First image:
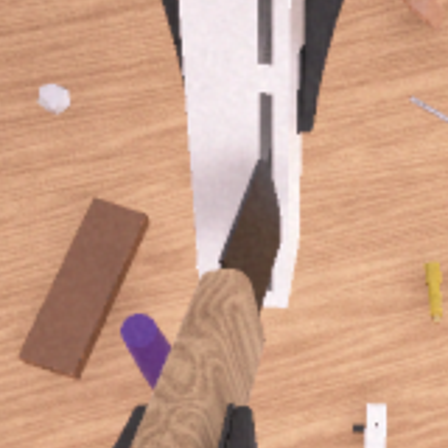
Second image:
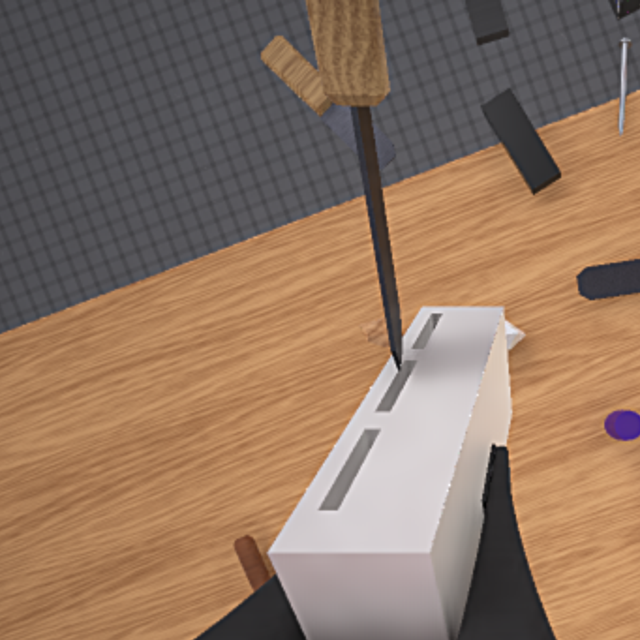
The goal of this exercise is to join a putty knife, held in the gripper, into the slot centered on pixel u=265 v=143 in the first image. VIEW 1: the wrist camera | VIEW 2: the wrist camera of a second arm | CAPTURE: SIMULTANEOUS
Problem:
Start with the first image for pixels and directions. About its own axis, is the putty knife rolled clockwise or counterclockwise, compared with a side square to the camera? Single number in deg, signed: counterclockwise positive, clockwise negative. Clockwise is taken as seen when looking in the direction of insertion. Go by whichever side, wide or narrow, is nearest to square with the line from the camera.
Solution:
29
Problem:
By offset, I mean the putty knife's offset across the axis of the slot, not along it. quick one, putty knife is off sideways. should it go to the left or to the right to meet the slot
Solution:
to the left
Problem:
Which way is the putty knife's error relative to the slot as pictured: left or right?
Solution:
Right
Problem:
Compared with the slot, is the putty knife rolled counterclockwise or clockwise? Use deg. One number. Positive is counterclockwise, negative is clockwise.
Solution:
12
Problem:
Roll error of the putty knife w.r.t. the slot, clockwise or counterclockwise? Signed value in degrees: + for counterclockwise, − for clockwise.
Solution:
12
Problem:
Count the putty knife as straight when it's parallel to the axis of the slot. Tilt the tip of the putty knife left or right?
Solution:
Left
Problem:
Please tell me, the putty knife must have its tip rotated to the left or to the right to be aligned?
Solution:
To the left.
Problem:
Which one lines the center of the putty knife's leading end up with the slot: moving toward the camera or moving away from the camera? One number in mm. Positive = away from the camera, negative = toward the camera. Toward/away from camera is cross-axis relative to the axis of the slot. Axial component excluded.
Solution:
-11.8
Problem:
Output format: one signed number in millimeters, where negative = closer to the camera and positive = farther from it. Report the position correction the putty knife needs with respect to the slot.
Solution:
-11.8
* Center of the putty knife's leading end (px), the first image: (274, 188)
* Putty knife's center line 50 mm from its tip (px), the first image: (242, 285)
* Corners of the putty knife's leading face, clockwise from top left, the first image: (267, 165), (270, 164), (280, 211), (278, 211)
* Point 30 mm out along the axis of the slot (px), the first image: (251, 194)
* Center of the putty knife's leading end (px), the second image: (400, 358)
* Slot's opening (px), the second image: (397, 384)
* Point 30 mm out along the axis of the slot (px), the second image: (372, 265)
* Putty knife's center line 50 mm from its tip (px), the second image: (368, 152)
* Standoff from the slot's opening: 1.1 mm
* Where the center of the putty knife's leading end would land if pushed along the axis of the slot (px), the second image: (401, 362)
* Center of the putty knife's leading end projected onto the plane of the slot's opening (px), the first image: (274, 186)
